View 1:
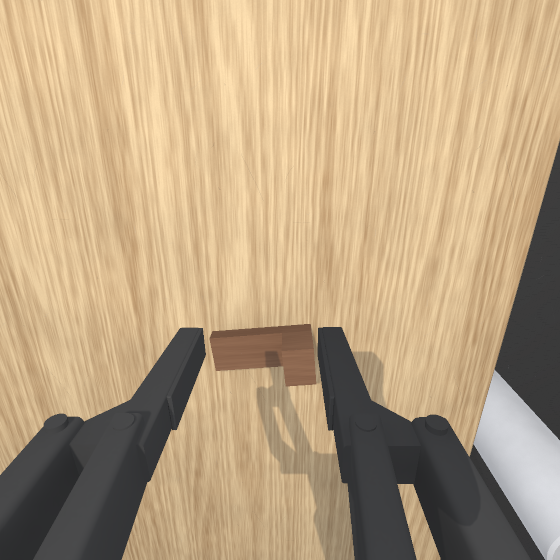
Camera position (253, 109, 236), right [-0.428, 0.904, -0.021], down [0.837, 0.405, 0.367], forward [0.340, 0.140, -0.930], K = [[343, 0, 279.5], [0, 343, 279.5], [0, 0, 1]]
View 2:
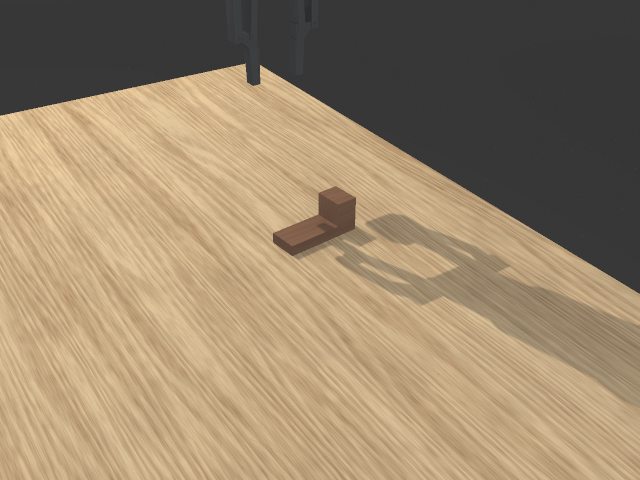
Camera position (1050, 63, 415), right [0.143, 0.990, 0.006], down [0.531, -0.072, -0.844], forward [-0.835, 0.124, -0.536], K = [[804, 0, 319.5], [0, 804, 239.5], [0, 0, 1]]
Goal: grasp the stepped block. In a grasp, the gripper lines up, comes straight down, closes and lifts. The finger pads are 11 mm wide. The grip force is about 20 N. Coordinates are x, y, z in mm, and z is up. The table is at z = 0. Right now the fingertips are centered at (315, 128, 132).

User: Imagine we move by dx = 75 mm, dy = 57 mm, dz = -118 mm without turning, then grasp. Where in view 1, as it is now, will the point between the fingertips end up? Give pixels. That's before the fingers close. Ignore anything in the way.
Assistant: (299, 363)

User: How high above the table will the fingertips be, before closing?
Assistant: 14 mm

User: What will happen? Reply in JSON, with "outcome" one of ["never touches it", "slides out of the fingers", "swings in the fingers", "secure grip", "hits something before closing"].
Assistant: {"outcome": "secure grip"}
